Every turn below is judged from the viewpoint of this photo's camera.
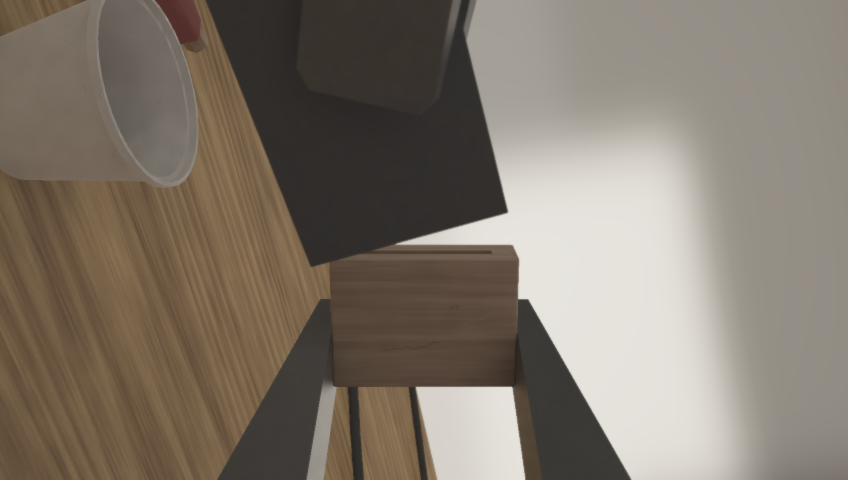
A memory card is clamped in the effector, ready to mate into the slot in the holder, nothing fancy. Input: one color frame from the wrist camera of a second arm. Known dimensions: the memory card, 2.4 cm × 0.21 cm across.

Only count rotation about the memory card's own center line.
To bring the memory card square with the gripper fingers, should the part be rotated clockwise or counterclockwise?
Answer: Clockwise
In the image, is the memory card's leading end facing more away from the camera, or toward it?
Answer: Away
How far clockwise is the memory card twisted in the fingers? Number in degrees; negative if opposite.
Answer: -9.3
